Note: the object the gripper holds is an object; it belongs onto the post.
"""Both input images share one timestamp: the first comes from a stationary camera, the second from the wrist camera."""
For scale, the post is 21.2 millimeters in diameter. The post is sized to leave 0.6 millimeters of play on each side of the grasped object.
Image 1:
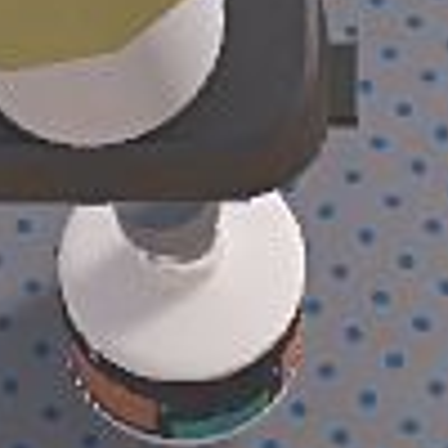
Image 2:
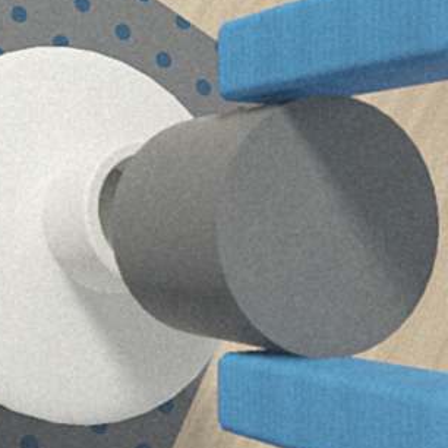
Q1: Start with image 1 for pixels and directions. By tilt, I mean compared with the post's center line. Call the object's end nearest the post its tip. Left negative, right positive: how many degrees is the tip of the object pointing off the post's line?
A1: 7°
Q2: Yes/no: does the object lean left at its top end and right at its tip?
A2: yes
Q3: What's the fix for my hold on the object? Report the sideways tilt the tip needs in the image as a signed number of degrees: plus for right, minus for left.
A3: -7°
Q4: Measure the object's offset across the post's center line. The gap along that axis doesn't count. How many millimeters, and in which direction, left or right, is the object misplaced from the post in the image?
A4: 3 mm, left
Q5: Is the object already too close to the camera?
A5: No
